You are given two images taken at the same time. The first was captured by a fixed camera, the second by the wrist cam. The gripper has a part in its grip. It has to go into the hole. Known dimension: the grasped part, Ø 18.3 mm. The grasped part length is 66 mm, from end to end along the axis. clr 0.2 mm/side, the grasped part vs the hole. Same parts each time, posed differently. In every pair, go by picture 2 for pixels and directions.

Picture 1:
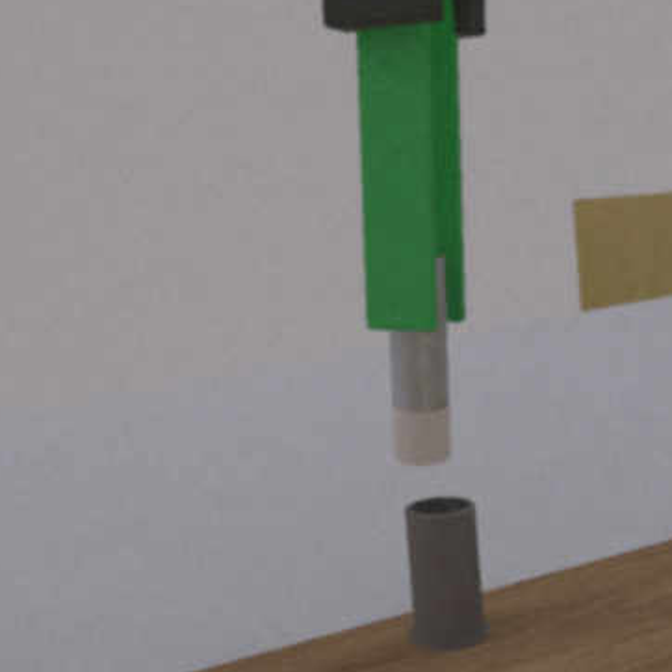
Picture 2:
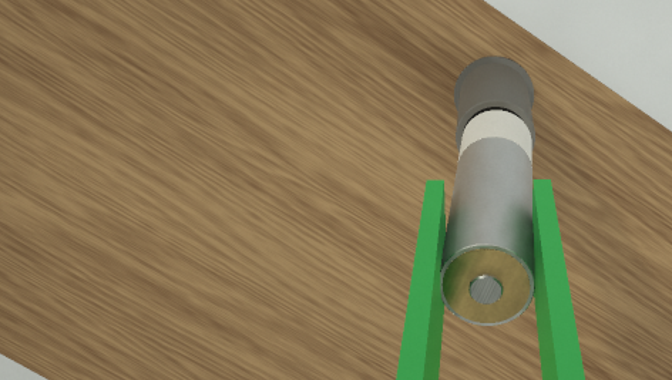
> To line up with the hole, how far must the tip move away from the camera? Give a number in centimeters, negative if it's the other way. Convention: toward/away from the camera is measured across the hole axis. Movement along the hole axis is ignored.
0.47

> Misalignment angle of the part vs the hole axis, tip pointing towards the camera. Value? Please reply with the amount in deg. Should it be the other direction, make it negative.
4

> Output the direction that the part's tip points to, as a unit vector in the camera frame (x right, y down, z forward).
[0.05, -0.36, 0.93]

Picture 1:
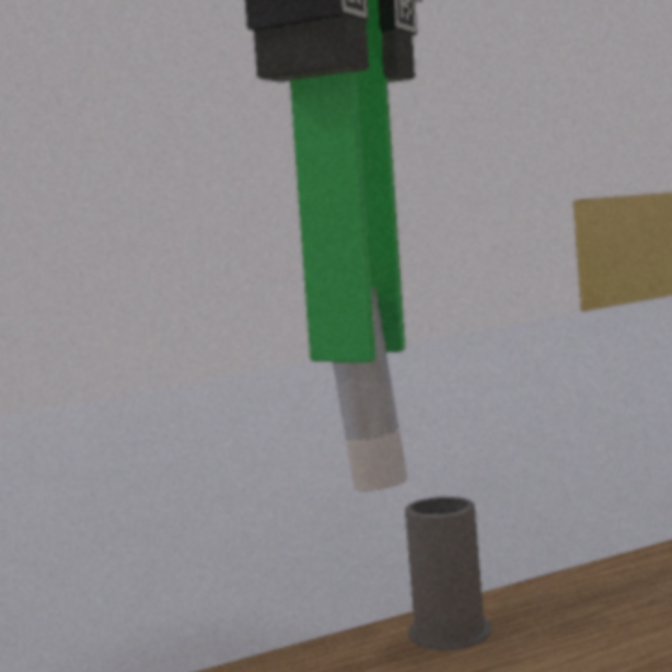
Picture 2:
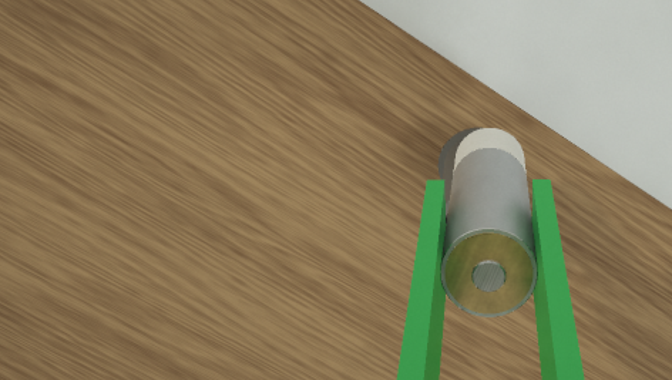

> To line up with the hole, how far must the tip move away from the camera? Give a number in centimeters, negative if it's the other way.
2.26

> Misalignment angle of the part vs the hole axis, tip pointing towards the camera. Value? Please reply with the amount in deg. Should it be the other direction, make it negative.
-5

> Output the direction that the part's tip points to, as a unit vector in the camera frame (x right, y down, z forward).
[0.02, -0.24, 0.97]

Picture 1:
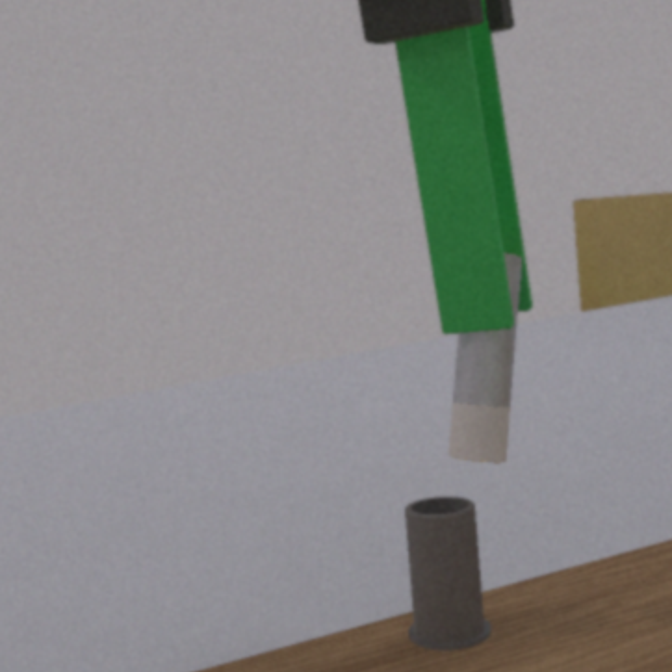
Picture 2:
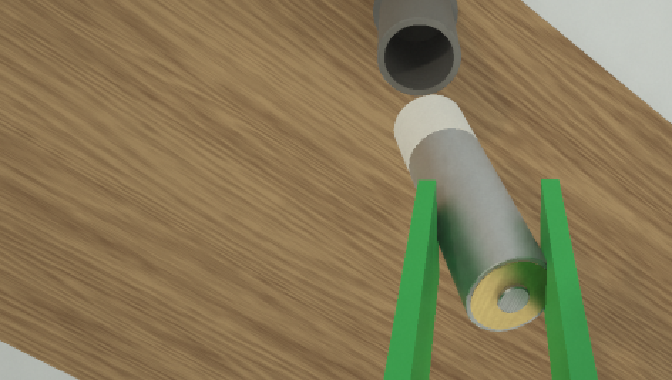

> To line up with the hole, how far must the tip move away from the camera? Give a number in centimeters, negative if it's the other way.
-1.32

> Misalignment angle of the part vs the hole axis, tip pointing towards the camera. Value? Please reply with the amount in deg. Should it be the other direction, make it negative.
6

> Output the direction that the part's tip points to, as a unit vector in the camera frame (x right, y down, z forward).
[-0.30, -0.46, 0.83]

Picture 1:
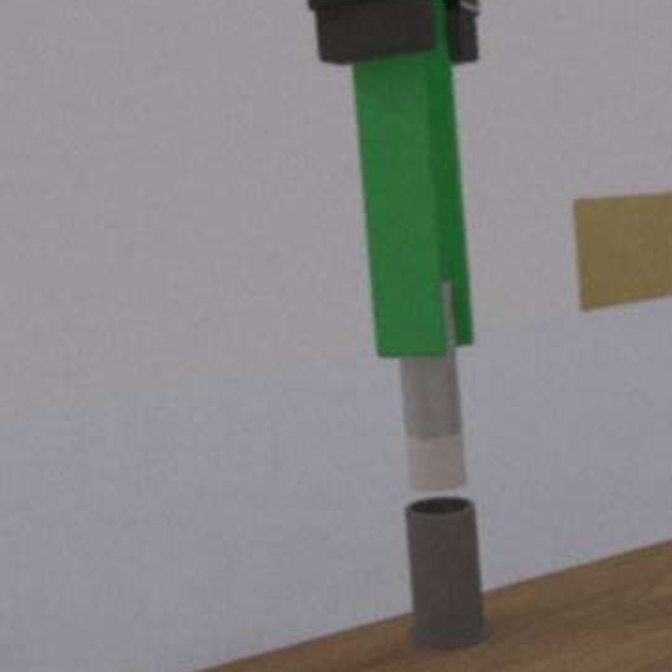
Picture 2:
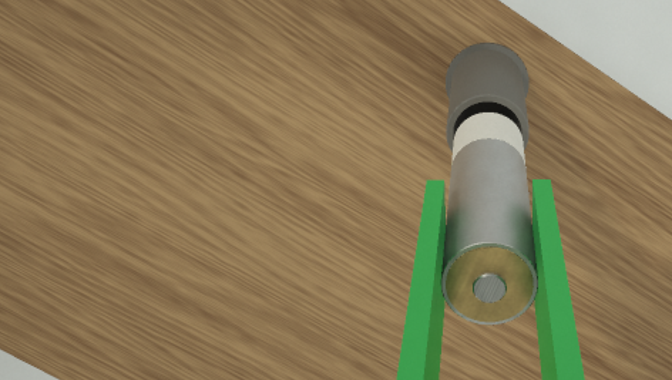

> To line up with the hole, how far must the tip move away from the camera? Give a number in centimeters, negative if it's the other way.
0.00

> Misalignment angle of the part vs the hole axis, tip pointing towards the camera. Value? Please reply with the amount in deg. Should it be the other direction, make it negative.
0

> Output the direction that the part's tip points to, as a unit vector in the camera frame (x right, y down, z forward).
[0.01, -0.35, 0.94]
